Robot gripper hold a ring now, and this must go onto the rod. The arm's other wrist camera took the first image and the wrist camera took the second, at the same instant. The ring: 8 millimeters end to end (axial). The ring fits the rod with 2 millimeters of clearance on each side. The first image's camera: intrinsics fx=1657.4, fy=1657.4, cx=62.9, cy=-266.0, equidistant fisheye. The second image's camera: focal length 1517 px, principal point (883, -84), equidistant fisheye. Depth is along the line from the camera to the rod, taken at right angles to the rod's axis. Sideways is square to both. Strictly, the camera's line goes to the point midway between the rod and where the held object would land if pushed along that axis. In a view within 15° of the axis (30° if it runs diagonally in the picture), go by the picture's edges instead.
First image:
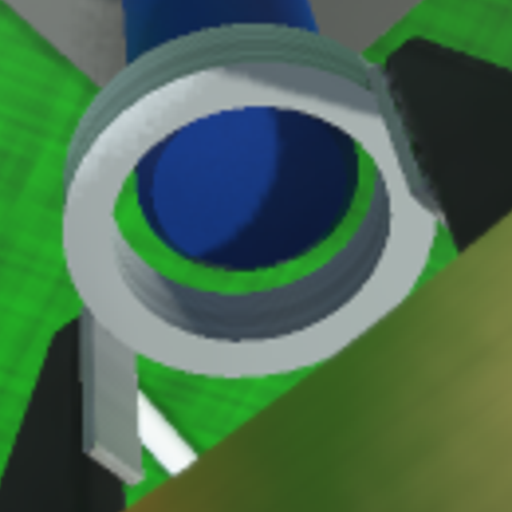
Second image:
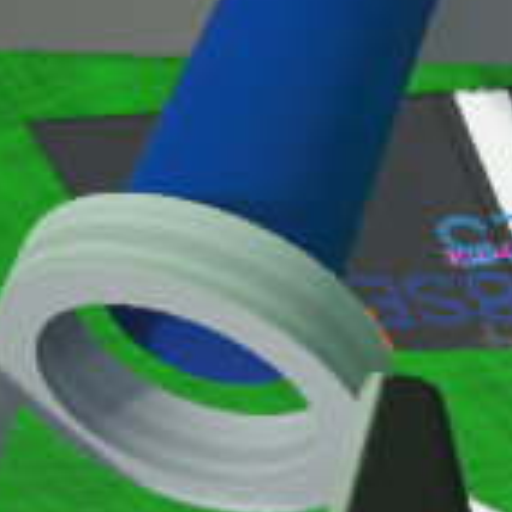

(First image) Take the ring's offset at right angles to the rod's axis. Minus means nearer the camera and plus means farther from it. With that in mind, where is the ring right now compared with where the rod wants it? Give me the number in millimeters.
-1 mm

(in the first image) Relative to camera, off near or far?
Near
